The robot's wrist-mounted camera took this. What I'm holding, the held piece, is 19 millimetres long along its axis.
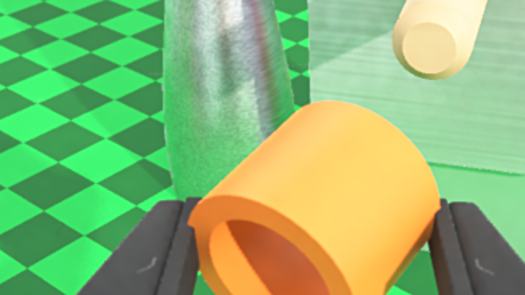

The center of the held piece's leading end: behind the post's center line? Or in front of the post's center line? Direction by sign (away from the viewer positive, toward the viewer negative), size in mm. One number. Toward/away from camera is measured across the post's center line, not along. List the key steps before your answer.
Leading end at (358, 180), post at (429, 48)
Gap along the axis ≈ 31.2 mm
Pushed straight on, it lands at (406, 67)
Its miss has a component of 26.6 px away from the viewer
Scale that way ≈ 6.28 px/mm
Offset = 26.6 / 6.28 = 4.2 mm
So: 4.2
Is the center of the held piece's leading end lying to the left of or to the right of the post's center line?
Left
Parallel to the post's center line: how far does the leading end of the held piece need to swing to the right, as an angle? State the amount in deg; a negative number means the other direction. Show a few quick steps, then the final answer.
Leading end at (358, 180)
10 mm back along its center line: (314, 229)
If it were straight, that would be at (338, 228)
The difference has a component of 22.2 px to the left
At about 8.8 px/mm, that's 22.2 / 8.8 = 2.5 mm
Its rear end leans asin(2.5 / 10) = 14° that way, so its leading end points to the right
So: -14
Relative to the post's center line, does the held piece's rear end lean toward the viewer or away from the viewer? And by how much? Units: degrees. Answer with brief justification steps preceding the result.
Leading end at (358, 180)
10 mm back along its center line: (314, 229)
If it were straight, that would be at (338, 228)
The difference has a component of 13.4 px away from the viewer
At about 6.82 px/mm, that's 13.4 / 6.82 = 2.0 mm
Its rear end leans asin(2.0 / 10) = 12° that way, so its leading end points toward the viewer
So: Away, 12°
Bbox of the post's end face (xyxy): [402, 22, 456, 73]
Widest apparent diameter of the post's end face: 54 px
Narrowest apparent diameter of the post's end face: 51 px
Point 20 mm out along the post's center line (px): (403, 114)
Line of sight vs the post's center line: 26°
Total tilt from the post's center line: 19°
